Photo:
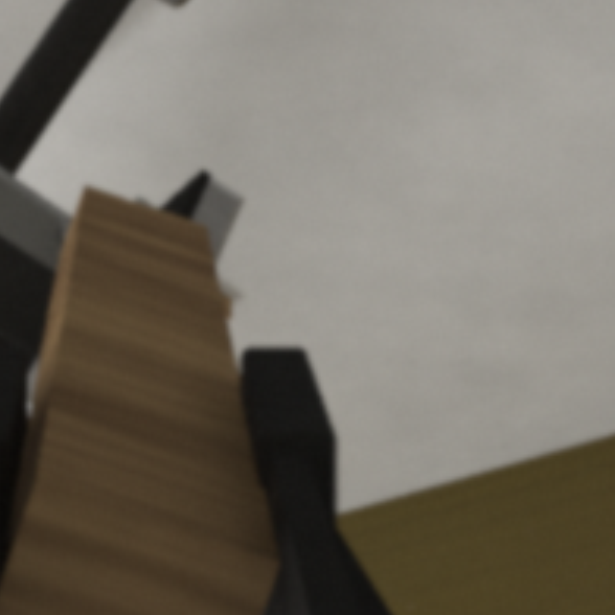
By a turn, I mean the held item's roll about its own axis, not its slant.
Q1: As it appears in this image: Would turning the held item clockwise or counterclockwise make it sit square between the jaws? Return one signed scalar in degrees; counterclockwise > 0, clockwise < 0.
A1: 19
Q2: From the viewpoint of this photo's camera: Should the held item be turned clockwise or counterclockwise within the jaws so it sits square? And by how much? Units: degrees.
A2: 19° counterclockwise
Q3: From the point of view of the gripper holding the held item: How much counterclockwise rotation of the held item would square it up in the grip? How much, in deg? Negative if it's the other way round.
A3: 19
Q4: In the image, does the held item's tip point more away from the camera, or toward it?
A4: away
